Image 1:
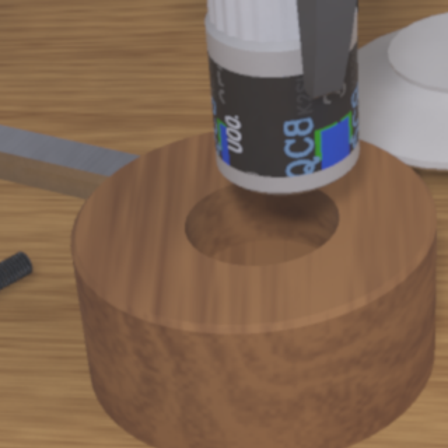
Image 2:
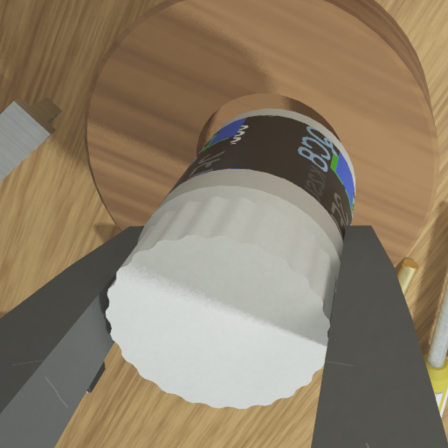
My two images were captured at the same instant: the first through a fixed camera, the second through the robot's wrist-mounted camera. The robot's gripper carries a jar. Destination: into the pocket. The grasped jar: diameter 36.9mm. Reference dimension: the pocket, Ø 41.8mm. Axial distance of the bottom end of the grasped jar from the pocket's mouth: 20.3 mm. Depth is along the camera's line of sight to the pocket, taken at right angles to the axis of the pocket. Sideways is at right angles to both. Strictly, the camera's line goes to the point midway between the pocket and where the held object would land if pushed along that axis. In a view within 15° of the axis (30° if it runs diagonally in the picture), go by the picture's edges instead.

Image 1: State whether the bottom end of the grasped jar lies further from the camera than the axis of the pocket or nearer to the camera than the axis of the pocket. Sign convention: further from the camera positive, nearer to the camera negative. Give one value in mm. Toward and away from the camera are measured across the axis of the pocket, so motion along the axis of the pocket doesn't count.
-3.4

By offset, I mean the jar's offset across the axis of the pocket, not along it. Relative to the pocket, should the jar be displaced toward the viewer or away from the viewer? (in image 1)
Away from the viewer
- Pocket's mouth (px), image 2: (271, 166)
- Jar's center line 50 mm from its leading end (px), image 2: (227, 309)
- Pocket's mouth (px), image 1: (261, 221)

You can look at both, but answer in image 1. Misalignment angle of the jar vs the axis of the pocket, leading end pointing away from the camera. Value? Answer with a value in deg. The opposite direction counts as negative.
0
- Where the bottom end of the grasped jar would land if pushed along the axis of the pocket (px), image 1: (291, 225)
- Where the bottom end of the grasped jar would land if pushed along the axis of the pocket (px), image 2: (292, 147)
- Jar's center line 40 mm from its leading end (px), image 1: (280, 19)
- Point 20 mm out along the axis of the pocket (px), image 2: (256, 199)
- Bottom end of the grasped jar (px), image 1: (287, 160)
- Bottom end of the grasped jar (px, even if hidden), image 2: (279, 179)
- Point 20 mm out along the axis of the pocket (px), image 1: (257, 156)

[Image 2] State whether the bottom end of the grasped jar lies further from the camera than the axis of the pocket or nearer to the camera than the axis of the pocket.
Nearer

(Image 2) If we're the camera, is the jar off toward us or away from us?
toward us
